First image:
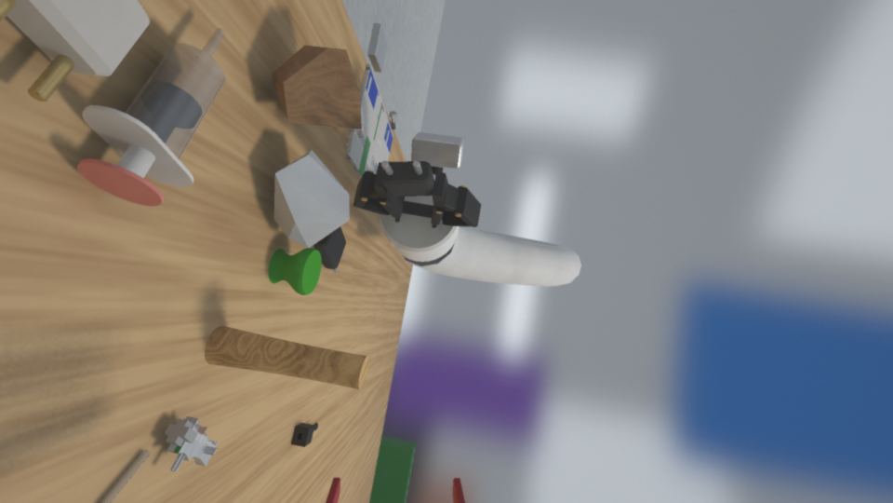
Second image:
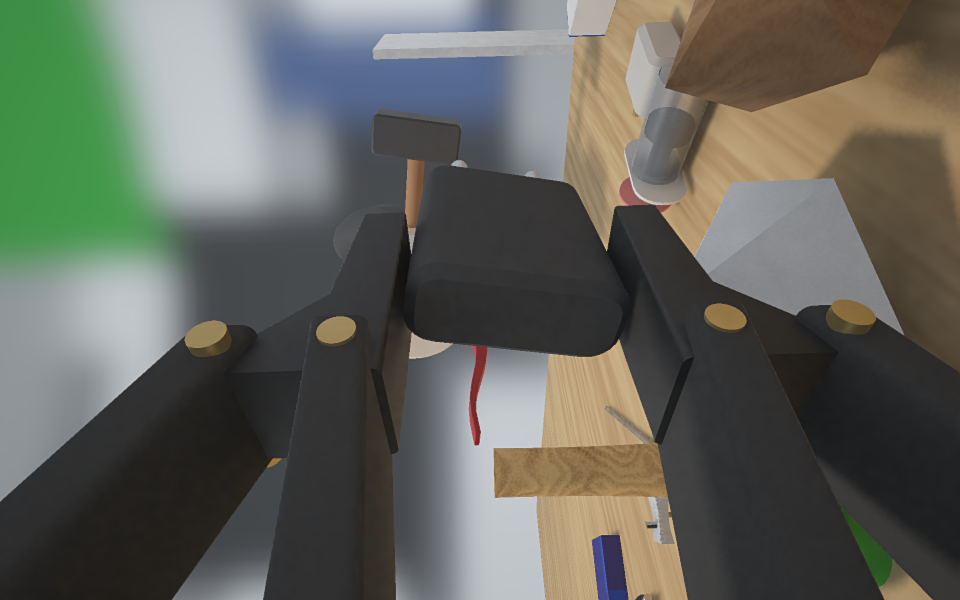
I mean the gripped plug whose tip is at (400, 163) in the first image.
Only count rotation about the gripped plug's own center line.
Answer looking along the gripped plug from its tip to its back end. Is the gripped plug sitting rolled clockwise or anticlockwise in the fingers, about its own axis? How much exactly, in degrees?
10 degrees anticlockwise
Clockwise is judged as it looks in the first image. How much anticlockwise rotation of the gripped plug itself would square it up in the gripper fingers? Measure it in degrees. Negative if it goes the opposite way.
-10
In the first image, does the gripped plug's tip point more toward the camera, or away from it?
toward
